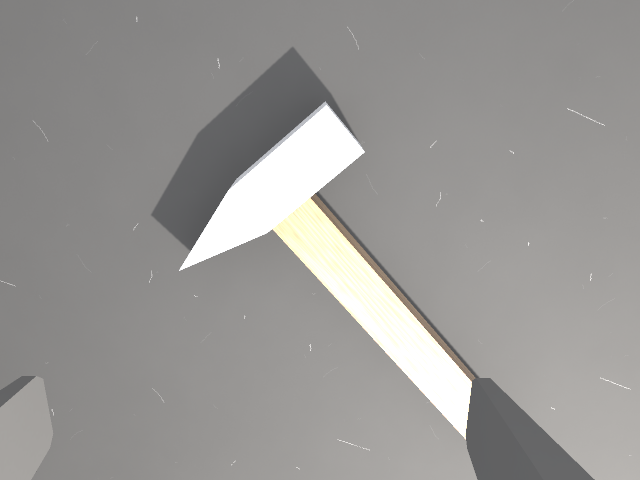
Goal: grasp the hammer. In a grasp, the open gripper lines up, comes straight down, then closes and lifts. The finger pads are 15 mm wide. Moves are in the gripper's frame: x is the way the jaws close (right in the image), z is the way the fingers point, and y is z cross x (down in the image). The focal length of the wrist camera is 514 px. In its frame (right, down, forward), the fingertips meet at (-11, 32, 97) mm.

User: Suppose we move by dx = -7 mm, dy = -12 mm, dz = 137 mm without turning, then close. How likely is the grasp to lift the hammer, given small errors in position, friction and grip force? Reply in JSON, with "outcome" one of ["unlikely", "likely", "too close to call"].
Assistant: {"outcome": "unlikely"}
